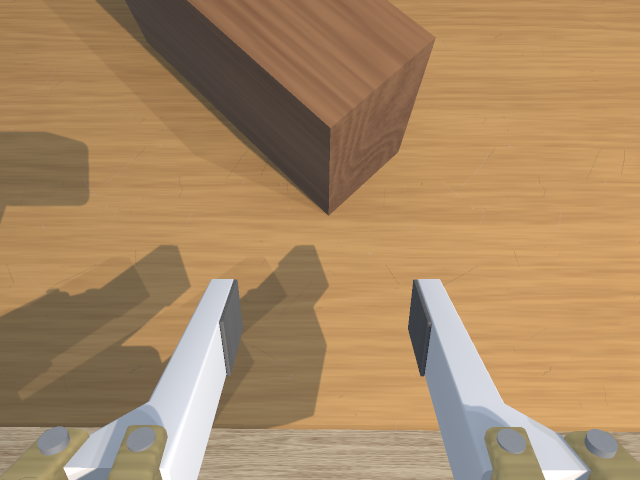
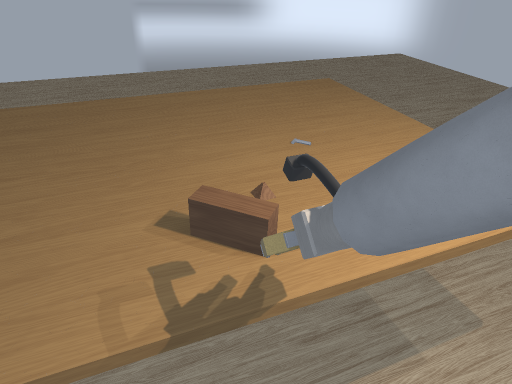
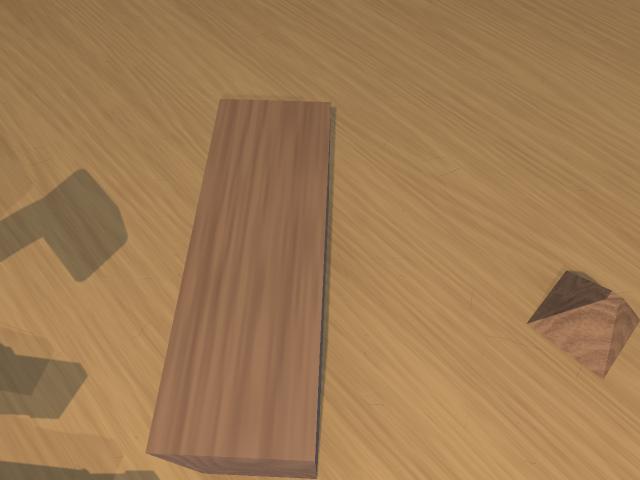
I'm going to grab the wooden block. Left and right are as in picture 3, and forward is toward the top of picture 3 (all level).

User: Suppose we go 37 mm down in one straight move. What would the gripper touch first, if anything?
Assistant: Nothing
